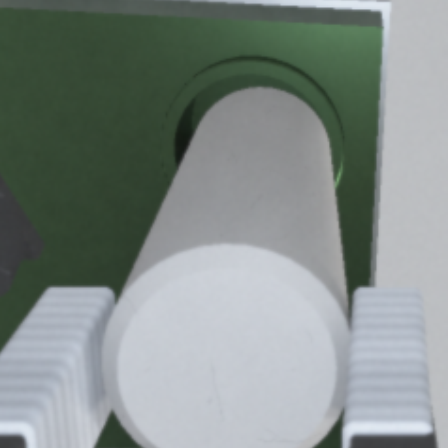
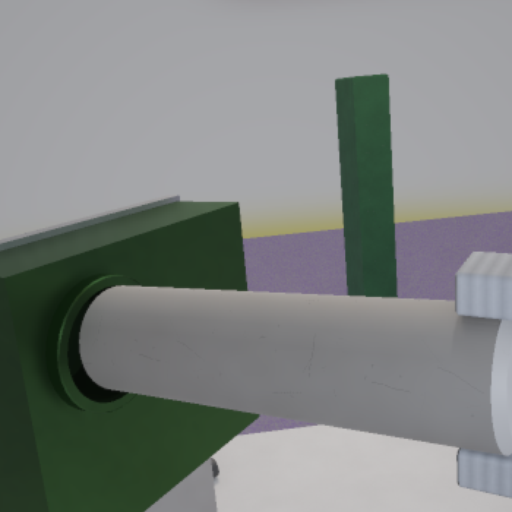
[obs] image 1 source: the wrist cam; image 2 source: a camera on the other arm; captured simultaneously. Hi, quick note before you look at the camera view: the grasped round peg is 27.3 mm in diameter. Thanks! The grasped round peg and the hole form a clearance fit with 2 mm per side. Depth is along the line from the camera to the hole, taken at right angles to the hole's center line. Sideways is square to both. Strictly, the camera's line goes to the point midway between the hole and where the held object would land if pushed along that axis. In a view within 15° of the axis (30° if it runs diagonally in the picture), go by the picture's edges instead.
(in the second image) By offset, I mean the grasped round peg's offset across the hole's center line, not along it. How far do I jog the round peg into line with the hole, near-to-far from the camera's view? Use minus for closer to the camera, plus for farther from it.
+0.8 mm

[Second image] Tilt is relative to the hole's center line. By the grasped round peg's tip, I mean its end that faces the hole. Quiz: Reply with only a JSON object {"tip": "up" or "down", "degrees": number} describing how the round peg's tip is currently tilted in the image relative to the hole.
{"tip": "down", "degrees": 2.1}

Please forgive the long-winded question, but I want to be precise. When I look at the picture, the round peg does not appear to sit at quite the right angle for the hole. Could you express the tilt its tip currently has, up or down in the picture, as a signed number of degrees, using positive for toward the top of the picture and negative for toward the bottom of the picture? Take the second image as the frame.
-2.1°

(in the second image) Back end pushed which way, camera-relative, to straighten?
Away from the camera.

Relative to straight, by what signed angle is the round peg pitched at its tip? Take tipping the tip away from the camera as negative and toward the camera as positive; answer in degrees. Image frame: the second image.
-2.8°
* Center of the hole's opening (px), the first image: (251, 151)
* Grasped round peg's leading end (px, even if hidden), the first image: (262, 153)
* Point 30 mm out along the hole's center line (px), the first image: (234, 193)
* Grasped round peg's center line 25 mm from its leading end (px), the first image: (257, 184)
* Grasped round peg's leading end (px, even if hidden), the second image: (115, 336)
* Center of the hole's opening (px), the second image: (113, 343)
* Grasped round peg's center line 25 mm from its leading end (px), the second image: (186, 344)
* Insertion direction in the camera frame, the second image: [-0.85, -0.06, 0.52]
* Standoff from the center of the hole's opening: 0.9 mm
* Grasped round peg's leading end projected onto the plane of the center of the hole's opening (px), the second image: (112, 336)
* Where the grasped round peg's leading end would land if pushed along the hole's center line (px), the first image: (262, 152)
